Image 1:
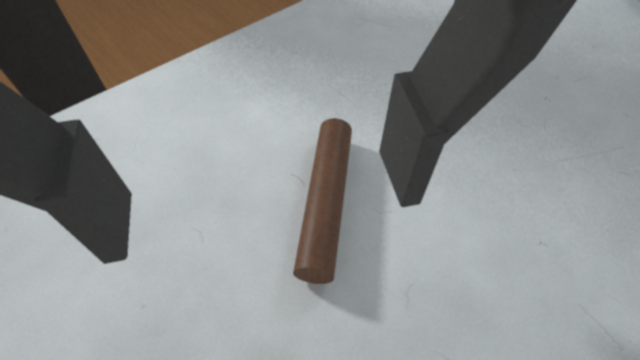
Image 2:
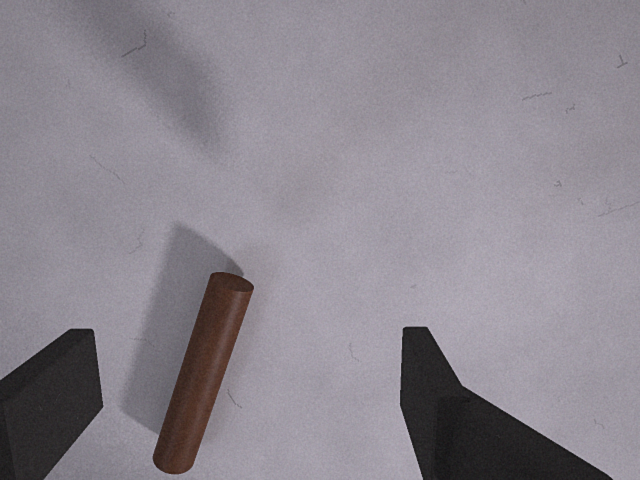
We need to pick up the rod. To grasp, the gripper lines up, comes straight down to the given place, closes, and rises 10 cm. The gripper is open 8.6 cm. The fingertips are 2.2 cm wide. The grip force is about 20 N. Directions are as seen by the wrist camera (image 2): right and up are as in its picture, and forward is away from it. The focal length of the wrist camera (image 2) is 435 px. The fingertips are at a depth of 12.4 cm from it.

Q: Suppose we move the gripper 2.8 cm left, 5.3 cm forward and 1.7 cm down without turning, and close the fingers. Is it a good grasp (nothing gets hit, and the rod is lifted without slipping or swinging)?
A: Yes.

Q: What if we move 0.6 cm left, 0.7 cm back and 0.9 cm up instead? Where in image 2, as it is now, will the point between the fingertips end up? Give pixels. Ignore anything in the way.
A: (223, 340)

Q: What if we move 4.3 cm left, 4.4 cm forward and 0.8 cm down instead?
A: (156, 355)

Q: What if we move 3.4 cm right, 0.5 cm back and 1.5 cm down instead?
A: (370, 428)

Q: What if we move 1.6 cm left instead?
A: (194, 368)
